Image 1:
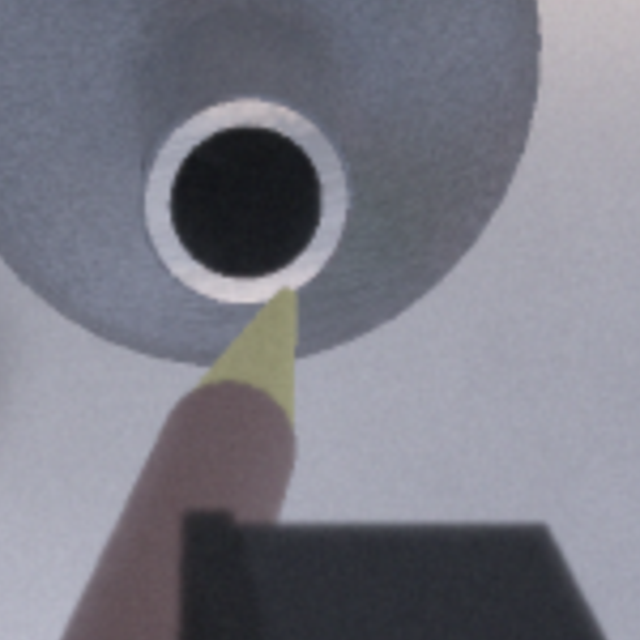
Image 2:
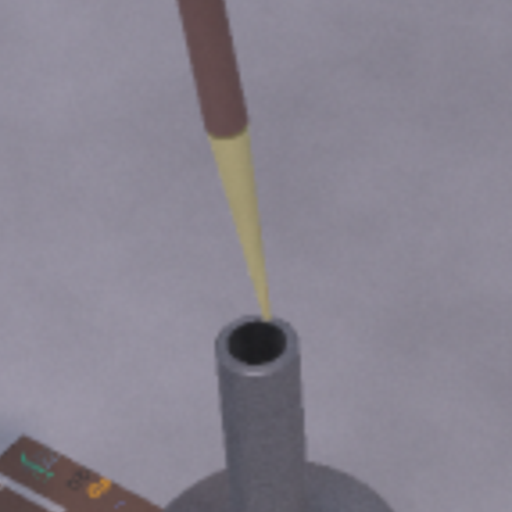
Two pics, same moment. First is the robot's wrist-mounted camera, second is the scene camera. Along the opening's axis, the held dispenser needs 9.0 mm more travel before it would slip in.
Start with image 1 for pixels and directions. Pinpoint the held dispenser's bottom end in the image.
[285, 296]
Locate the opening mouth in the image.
[246, 203]
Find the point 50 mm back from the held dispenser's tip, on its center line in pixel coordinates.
[204, 510]
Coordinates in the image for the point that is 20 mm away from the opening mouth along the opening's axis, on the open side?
[252, 273]
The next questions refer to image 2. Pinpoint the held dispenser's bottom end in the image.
[267, 318]
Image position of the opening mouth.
[256, 342]
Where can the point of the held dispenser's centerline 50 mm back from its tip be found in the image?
[212, 56]
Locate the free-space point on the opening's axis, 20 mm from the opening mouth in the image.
[249, 248]
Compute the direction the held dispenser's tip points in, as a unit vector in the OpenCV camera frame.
[0.11, 0.73, 0.67]
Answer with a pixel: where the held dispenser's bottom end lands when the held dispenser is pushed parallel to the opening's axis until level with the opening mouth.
[270, 360]
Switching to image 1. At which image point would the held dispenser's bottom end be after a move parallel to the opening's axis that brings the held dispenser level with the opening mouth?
[281, 264]
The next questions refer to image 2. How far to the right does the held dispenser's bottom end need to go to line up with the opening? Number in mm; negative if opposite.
-2
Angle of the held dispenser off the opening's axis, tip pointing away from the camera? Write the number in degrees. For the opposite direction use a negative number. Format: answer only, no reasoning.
-2
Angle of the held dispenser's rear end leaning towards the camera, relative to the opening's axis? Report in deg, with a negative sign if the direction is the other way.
-2
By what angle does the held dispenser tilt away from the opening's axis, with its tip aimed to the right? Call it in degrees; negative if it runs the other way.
+5
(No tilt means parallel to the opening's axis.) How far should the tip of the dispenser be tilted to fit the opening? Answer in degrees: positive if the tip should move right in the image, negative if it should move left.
-5°
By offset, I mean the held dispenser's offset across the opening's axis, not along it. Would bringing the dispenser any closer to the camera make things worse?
Yes
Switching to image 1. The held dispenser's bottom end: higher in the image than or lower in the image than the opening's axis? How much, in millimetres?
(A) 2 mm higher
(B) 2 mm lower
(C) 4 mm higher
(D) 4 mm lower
D
